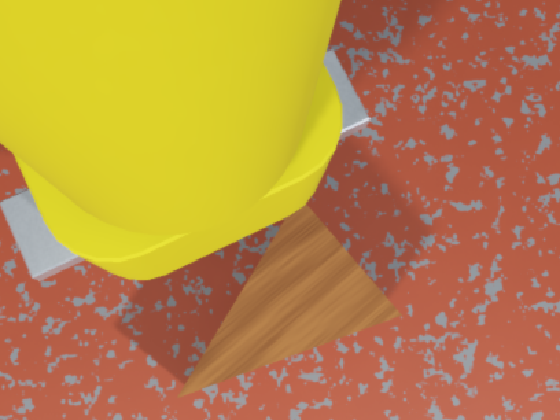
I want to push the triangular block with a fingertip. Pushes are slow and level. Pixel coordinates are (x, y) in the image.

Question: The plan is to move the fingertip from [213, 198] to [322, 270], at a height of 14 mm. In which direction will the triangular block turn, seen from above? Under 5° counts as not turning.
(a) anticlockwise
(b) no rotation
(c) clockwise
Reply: c
